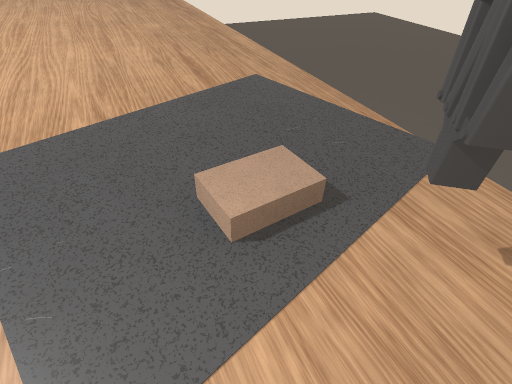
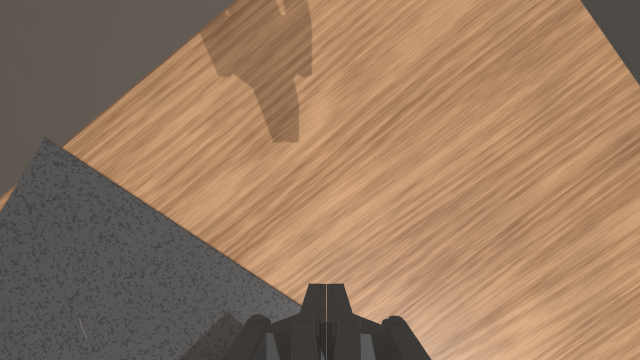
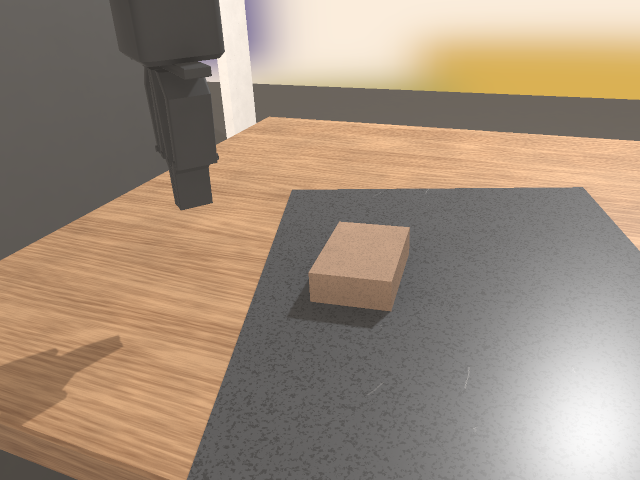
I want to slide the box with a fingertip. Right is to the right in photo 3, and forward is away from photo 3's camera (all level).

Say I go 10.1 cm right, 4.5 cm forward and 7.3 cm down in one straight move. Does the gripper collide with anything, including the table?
Yes.
